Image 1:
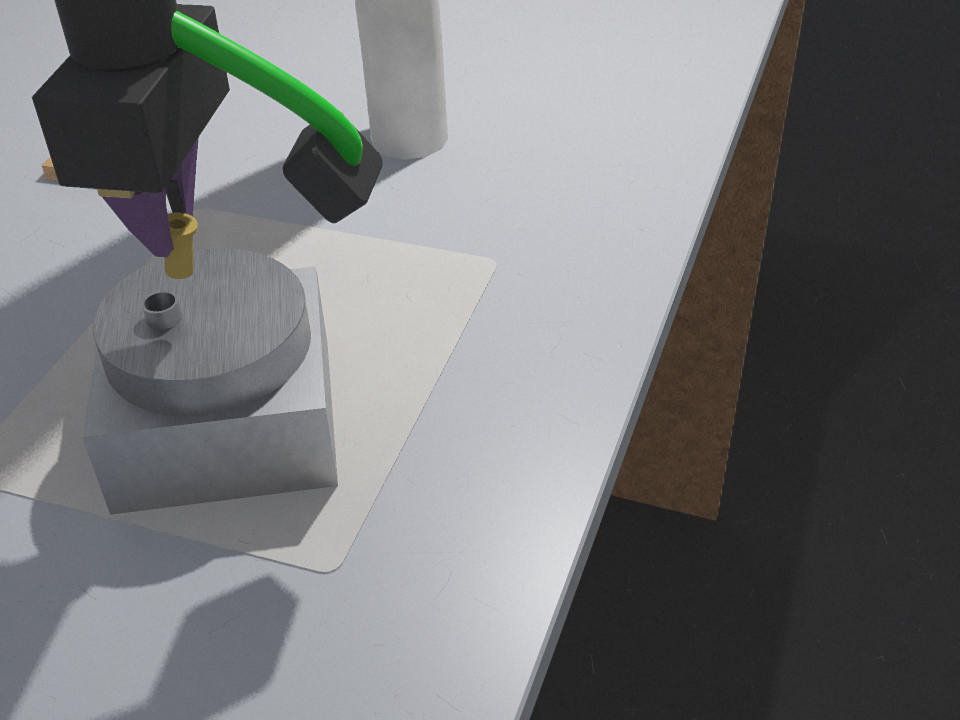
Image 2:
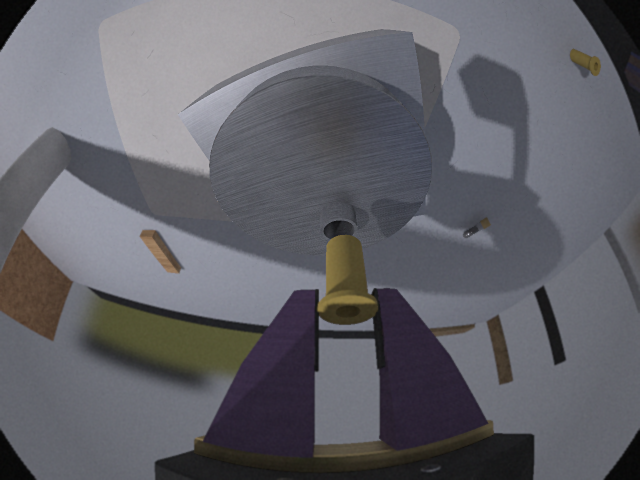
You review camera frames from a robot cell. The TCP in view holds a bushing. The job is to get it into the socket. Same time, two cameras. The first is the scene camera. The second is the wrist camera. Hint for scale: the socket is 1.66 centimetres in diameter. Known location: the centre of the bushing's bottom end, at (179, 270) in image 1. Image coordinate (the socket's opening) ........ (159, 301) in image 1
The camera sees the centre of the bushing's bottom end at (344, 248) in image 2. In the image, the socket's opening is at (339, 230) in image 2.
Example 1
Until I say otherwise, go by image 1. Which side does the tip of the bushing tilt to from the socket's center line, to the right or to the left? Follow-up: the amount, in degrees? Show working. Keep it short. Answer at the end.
Tip at (179, 270)
30 mm back along its center line: (177, 224)
If it were straight, that would be at (167, 223)
The difference has a component of 9.4 px to the right
At about 2.0 px/mm, that's 9.4 / 2.0 = 4.7 mm
Its rear end leans asin(4.7 / 30) = 9° that way, so its tip points to the left
Answer: Left, 9°
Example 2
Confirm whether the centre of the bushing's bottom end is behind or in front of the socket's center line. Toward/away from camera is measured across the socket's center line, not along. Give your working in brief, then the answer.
Image 1: tip at (179, 270), socket at (159, 301)
Image 2: tip at (344, 248), socket at (339, 230)
Let g be the gap along the axis, d the offset away from image 1's camera, and s the offset to the right in image 1
s ≈ 14.0 mm
In image 1 it looks 13.6 mm out along the axis: 0.8 g + 0.59 d - 0.01 s = 13.6
In image 2 it looks 1.6 mm across the axis (right is positive): -0.92 d - 0.39 s = 1.6
Solving: g = 22.8 mm, d = -7.7 mm
Answer: In front
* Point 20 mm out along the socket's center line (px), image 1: (151, 272)
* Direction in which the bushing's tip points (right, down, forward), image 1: [-0.14, 0.74, 0.66]
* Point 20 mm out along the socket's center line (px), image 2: (341, 262)
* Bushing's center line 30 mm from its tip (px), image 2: (347, 311)
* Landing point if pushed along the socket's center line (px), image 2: (340, 209)
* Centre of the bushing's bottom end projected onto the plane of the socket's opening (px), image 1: (187, 304)
